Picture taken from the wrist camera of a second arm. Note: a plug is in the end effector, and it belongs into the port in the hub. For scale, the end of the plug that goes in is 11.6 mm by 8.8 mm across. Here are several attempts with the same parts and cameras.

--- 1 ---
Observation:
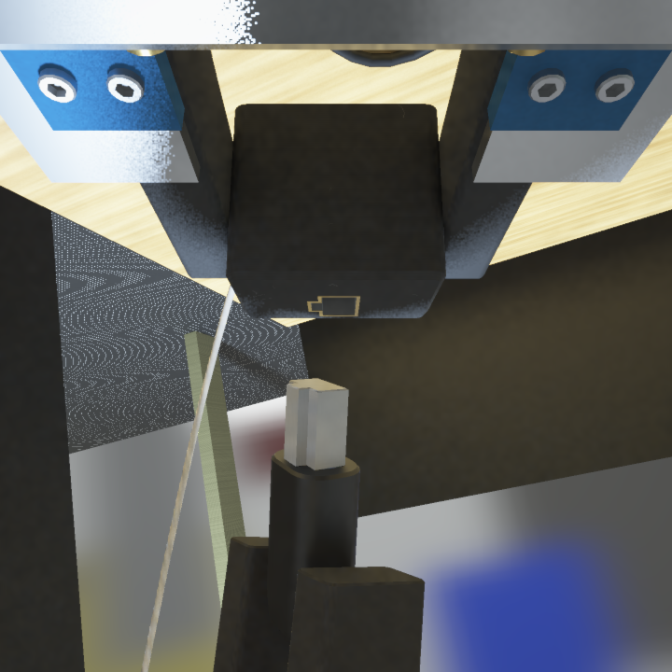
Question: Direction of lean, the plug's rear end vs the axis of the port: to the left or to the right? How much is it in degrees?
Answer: Left, 2°
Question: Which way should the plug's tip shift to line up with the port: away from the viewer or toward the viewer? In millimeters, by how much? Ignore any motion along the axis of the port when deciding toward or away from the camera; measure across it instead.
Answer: Away, 2.1 mm
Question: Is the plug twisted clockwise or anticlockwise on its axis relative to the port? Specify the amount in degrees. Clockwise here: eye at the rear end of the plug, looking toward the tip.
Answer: Clockwise, 32°

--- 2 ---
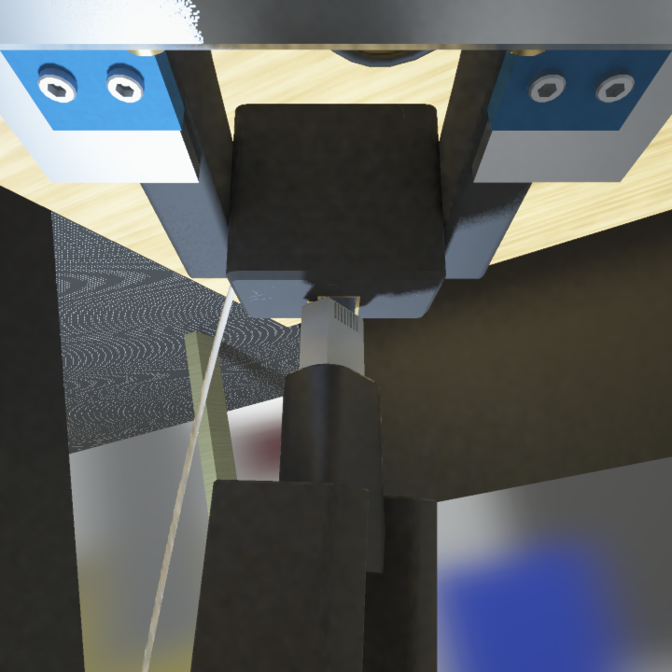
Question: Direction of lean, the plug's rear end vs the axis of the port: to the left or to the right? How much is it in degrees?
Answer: 0°
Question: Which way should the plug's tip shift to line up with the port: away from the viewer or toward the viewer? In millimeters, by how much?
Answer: Away, 1.9 mm
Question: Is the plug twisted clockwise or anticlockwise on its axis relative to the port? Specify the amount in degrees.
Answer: Anticlockwise, 38°

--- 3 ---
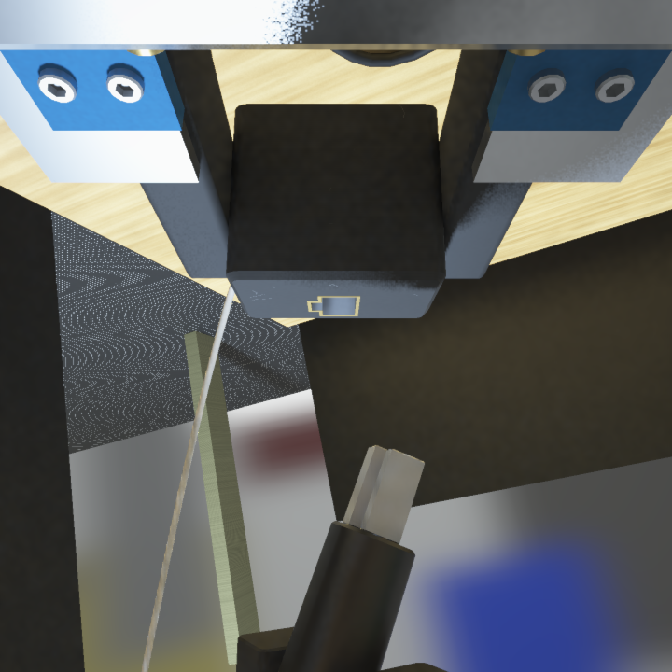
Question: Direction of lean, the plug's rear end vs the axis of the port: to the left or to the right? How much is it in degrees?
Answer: Left, 20°
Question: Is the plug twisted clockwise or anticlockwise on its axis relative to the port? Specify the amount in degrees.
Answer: Clockwise, 12°

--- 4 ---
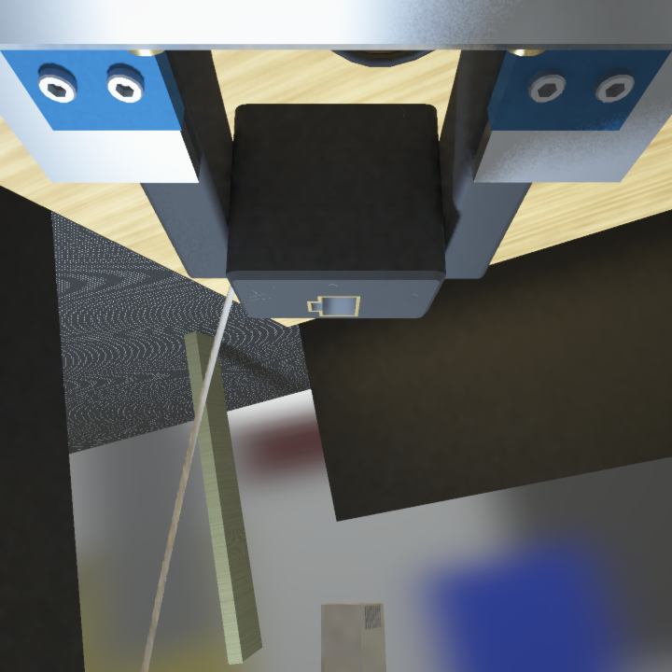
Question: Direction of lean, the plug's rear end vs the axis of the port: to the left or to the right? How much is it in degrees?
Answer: Right, 1°
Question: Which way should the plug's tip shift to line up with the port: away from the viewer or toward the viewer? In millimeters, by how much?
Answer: 0.0 mm
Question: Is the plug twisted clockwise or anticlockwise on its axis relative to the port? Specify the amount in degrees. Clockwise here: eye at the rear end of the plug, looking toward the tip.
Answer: Anticlockwise, 24°

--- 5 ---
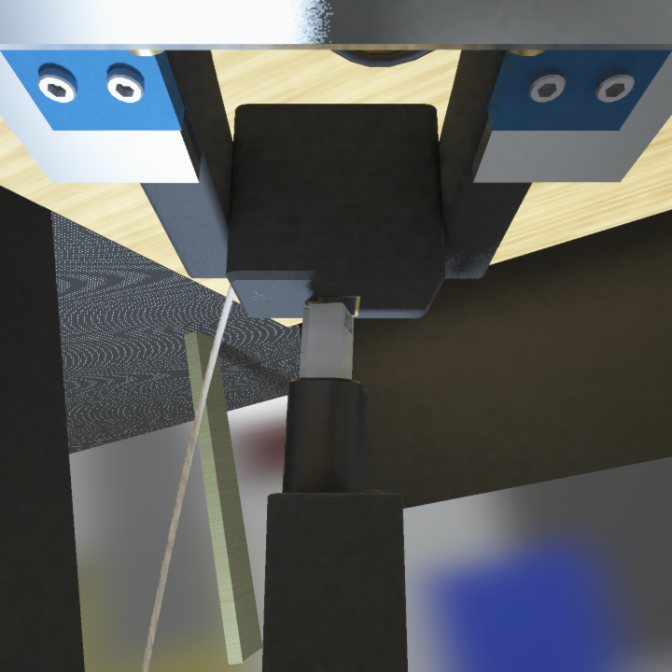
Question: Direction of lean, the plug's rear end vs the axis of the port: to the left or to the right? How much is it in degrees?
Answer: Left, 2°
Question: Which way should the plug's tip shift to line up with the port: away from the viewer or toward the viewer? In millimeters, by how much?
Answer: Away, 0.9 mm
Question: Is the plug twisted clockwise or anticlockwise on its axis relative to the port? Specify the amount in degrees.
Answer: Anticlockwise, 12°

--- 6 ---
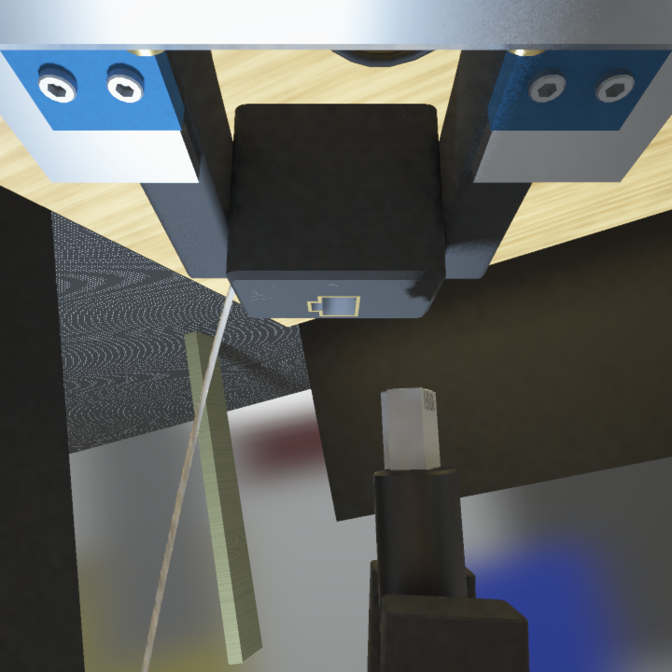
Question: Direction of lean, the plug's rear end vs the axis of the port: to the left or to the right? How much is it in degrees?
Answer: Right, 2°
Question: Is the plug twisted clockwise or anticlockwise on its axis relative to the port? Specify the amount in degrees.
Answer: Anticlockwise, 23°

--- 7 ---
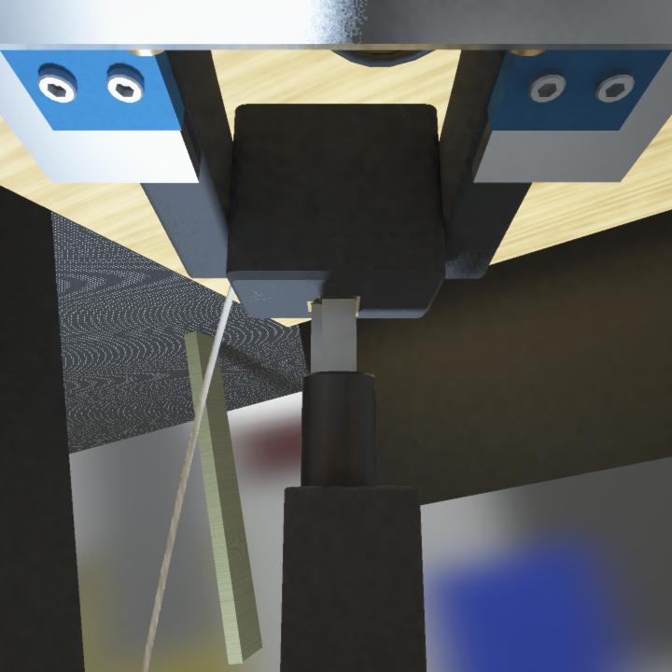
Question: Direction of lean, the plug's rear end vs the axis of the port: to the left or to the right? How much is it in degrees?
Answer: 0°
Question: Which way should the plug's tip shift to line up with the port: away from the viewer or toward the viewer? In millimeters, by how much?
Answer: 0.0 mm
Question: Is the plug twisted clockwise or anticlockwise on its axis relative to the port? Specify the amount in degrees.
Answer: 0°

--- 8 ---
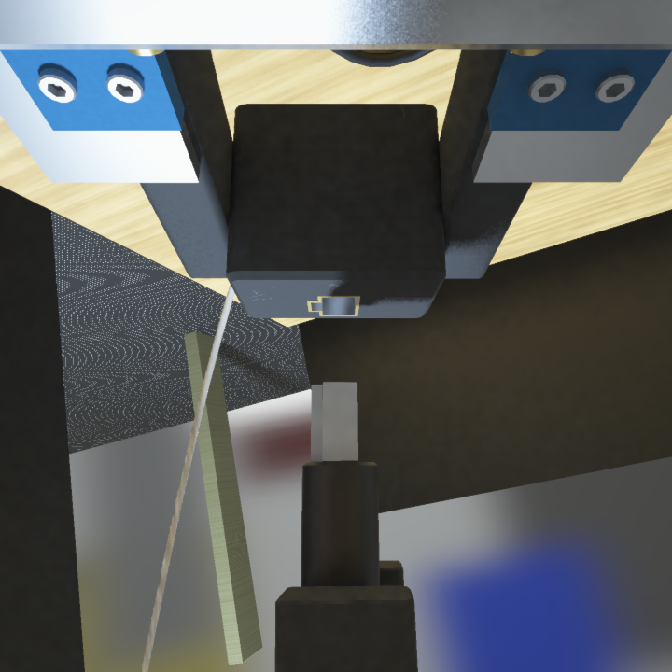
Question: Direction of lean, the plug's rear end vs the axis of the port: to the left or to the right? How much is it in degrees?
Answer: 0°
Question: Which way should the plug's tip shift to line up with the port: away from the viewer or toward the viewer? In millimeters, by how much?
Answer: Toward, 2.1 mm
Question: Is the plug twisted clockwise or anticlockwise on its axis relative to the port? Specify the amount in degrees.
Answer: Clockwise, 2°
